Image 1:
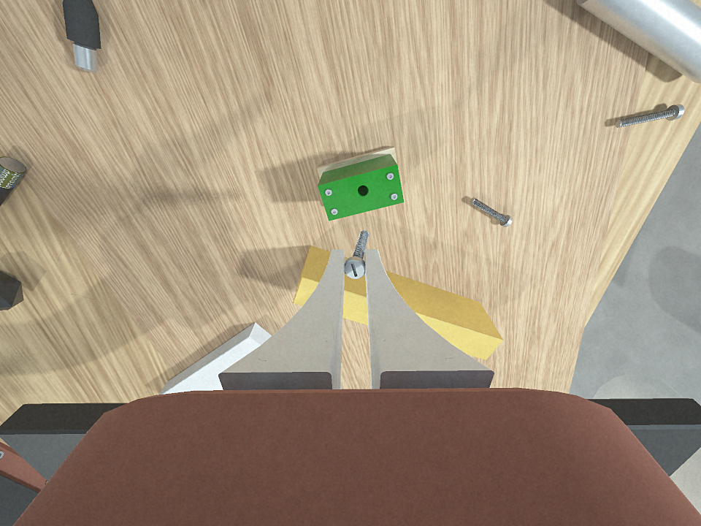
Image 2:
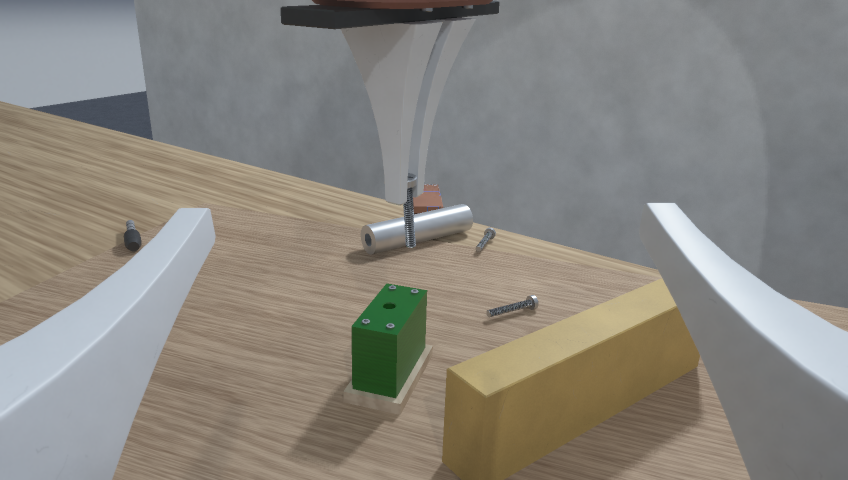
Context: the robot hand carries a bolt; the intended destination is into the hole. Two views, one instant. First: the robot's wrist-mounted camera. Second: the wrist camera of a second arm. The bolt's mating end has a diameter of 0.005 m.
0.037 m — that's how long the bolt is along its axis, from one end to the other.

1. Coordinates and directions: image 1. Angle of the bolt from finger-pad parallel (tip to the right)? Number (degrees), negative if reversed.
+9

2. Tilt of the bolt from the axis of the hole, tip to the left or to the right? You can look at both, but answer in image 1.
Right

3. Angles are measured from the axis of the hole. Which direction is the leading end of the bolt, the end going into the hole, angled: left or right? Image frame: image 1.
right

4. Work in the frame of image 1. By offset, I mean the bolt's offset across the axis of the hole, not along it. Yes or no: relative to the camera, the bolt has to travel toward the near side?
Yes

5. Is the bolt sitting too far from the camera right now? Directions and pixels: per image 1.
Yes

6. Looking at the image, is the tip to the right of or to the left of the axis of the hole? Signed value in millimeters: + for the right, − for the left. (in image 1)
-1.4
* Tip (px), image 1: (364, 234)
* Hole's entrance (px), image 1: (362, 191)
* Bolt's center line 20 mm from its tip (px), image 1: (359, 251)
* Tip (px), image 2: (410, 245)
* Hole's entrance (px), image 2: (389, 305)
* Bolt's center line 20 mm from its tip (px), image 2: (408, 209)
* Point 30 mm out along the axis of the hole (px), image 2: (389, 253)
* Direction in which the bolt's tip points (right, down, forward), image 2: [0.04, 0.86, 0.51]
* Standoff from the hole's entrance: 37.2 mm
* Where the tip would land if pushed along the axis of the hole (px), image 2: (409, 312)
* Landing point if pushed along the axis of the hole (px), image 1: (362, 210)

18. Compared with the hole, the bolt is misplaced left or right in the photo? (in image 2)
Right

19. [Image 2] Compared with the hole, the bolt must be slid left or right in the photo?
Left
